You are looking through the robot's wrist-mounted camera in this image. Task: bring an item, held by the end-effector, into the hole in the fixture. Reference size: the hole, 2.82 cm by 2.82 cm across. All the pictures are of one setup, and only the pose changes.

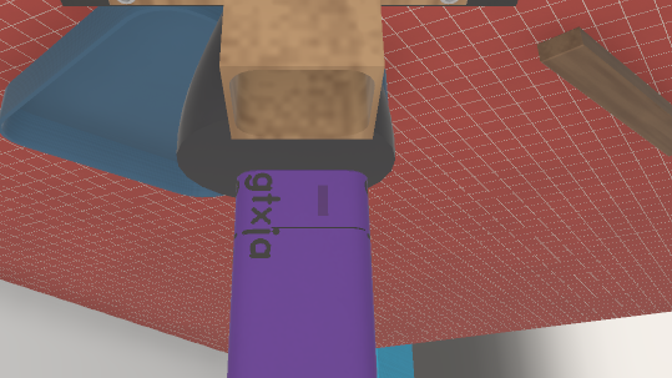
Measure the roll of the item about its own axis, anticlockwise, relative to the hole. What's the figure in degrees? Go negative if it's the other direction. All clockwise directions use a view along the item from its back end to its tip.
0
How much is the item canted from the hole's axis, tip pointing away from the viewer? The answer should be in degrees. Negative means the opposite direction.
0
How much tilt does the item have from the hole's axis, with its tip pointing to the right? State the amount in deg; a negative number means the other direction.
0
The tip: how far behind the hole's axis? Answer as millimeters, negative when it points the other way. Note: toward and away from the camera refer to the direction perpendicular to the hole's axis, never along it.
0
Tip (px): (302, 194)
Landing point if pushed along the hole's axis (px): (302, 105)
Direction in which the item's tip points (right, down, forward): [0.00, -0.82, 0.57]

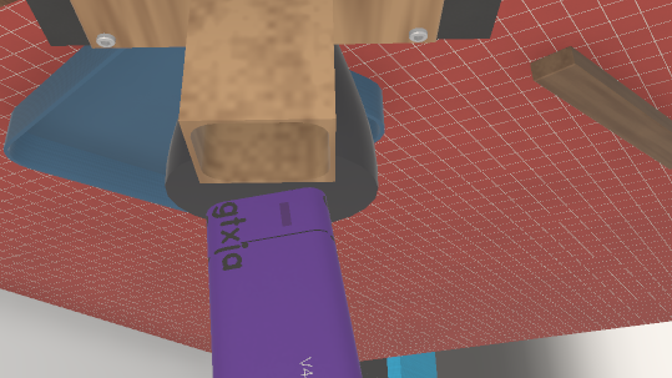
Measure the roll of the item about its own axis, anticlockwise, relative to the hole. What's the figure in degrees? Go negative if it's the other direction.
3
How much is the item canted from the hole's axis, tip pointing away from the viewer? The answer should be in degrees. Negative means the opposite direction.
19
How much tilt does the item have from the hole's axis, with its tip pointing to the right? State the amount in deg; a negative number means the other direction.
-7
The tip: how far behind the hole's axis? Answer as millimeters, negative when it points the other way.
1
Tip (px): (271, 232)
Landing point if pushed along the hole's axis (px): (273, 155)
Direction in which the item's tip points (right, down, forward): [-0.13, -0.59, 0.80]

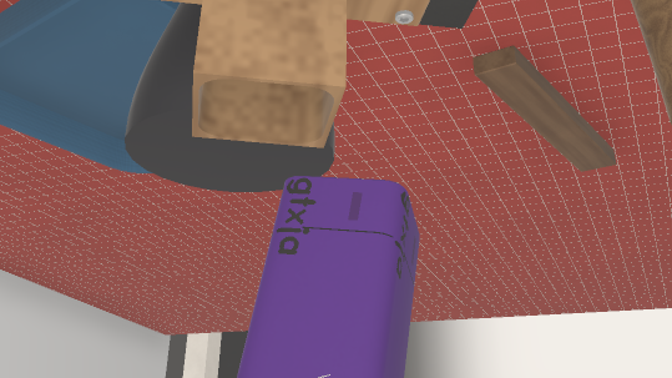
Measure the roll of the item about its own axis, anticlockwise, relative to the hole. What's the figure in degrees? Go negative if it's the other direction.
22
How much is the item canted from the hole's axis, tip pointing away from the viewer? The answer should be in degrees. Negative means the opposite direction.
8
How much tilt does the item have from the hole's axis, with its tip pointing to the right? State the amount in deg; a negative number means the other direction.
9
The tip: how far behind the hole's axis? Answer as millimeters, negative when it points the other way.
-7
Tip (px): (353, 209)
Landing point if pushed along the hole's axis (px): (353, 101)
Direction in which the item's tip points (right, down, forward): [0.20, -0.74, 0.65]

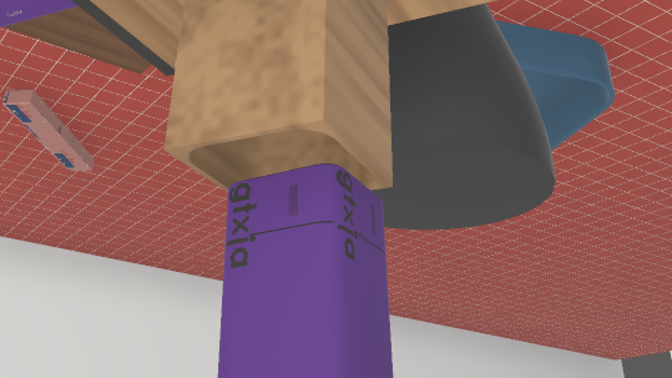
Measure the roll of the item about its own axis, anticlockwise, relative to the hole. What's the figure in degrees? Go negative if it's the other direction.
2
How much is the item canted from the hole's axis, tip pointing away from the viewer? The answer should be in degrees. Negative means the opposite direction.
1
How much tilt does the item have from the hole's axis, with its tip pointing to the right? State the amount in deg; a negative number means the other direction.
-2
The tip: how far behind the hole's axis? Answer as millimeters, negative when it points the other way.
8
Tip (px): (306, 194)
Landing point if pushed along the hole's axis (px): (307, 186)
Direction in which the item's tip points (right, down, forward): [0.00, -0.82, 0.57]

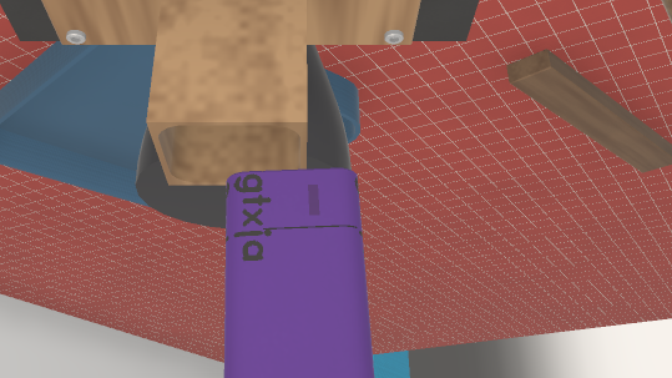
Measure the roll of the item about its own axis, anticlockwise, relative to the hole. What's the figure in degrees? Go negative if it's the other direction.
0
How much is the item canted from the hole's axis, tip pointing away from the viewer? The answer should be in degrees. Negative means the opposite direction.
-1
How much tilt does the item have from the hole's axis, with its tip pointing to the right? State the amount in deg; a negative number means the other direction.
-2
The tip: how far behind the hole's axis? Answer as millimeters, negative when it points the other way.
-11
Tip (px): (292, 193)
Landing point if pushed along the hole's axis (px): (292, 134)
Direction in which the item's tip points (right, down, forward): [-0.04, -0.83, 0.55]

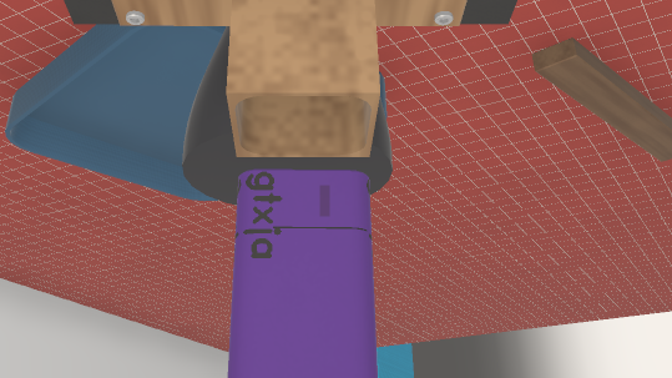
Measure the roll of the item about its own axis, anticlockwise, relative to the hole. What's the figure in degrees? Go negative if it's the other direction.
0
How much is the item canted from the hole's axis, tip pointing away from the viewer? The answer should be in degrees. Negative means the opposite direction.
-1
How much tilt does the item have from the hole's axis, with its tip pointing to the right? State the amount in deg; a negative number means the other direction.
0
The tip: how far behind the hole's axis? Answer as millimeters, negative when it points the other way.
-13
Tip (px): (303, 193)
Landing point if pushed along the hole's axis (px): (303, 99)
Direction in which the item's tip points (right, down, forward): [0.01, -0.83, 0.55]

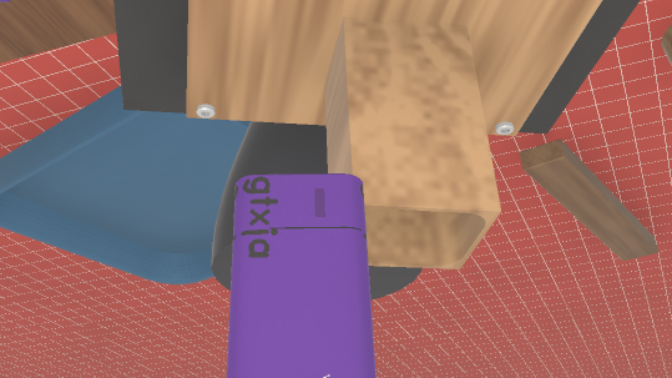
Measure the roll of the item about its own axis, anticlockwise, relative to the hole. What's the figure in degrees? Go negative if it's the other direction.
7
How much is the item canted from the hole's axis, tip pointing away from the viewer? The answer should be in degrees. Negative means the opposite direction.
0
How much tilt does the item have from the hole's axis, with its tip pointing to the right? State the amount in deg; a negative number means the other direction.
0
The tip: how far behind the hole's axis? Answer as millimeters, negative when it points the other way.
-26
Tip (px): (299, 202)
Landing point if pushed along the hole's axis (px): (299, 188)
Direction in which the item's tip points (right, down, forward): [-0.01, -0.77, 0.64]

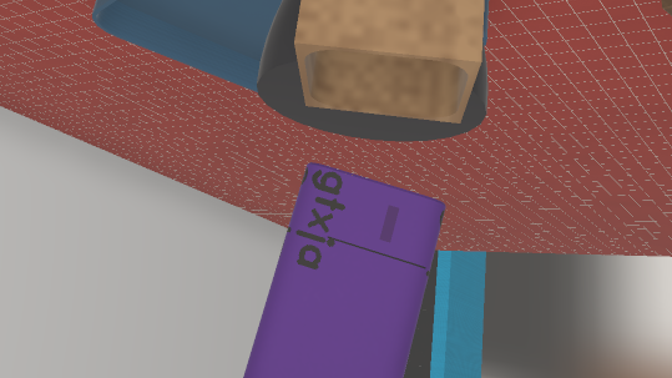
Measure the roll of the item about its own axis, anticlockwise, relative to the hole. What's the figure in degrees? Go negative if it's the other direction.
-3
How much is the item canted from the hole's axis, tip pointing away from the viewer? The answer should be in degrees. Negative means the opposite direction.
-9
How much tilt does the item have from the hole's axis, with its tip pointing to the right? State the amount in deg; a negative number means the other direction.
9
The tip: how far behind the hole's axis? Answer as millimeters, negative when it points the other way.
1
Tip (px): (374, 186)
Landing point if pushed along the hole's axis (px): (384, 89)
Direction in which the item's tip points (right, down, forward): [0.29, -0.92, 0.26]
